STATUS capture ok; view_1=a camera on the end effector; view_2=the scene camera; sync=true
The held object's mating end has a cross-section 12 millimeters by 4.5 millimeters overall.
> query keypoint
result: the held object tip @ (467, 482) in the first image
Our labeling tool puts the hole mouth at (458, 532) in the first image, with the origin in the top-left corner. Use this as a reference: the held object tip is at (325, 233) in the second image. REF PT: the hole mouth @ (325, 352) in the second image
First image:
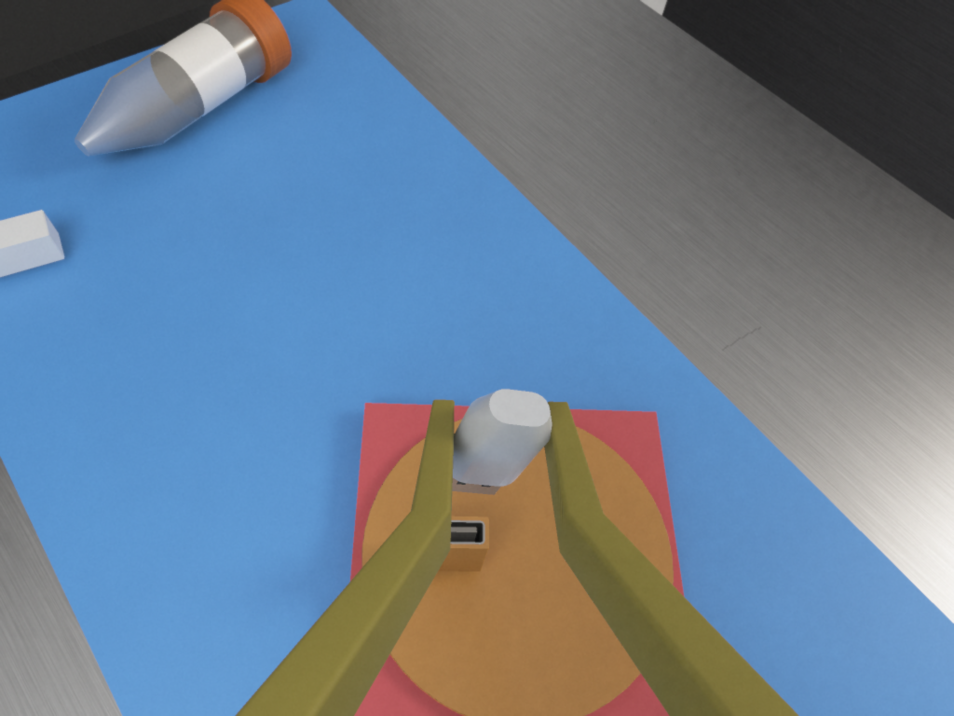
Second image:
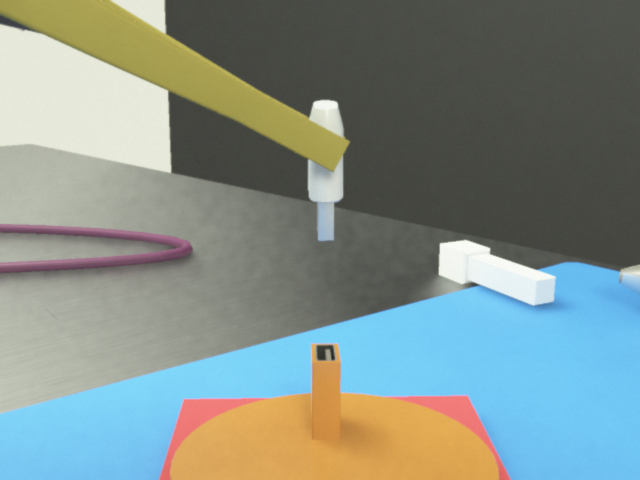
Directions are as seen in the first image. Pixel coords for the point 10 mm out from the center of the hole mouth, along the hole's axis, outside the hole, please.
(461, 520)
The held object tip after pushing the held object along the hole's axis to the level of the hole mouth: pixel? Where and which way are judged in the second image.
(324, 352)
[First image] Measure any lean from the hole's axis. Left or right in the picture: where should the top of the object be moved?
Left
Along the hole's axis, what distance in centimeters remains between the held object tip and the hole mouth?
3.72 cm
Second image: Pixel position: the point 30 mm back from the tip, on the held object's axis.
(325, 133)
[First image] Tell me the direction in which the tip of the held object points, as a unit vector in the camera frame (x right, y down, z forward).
[-0.24, 0.48, 0.85]
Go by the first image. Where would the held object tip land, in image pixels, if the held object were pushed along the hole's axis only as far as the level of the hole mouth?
(458, 532)
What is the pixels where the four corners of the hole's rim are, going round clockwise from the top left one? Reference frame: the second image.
(316, 345), (333, 345), (335, 360), (317, 360)
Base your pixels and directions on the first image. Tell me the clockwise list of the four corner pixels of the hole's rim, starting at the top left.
(434, 521), (482, 522), (483, 542), (434, 541)
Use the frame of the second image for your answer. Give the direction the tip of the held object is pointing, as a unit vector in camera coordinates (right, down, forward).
[0.00, 0.92, 0.38]
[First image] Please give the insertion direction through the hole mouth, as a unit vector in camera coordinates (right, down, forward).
[-0.08, 0.50, 0.86]
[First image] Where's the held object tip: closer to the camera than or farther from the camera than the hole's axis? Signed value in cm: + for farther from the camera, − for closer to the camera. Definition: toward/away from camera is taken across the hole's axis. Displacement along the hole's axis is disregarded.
-0.02
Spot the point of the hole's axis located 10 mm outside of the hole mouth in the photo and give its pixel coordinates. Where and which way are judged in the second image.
(325, 321)
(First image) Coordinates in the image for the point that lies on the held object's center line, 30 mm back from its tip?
(506, 427)
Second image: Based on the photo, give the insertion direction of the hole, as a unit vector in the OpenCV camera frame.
[0.00, 0.97, 0.23]
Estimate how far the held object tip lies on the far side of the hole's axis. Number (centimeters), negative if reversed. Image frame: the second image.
0.02
